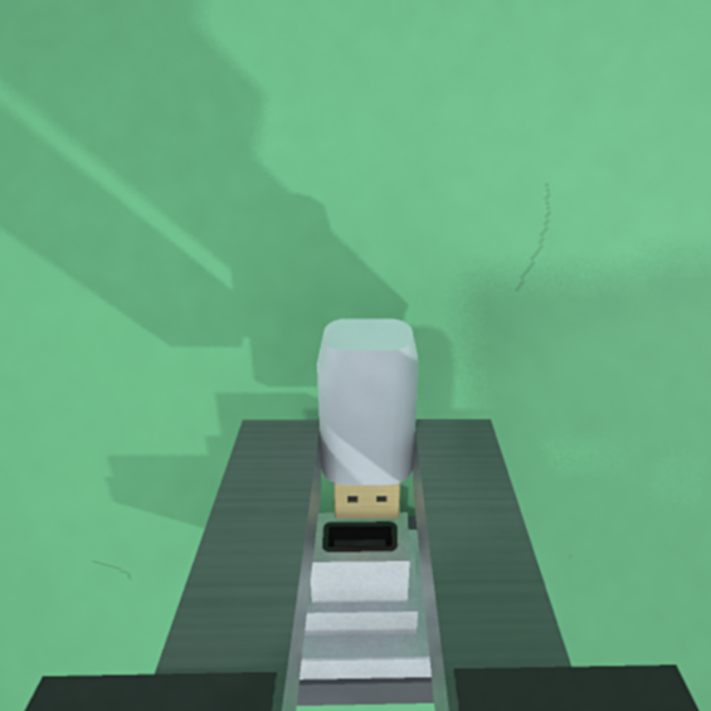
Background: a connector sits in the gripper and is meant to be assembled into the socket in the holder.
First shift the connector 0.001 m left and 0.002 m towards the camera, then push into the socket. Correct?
Yes. It's already straight, so go ahead.
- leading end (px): (367, 509)
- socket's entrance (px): (360, 536)
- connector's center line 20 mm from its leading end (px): (367, 434)
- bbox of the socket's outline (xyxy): [327, 525, 392, 547]
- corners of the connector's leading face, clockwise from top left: (335, 499), (398, 499), (399, 519), (334, 519)
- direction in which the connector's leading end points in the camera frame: [-0.03, 0.83, 0.56]
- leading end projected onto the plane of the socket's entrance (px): (366, 527)
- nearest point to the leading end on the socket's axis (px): (360, 518)
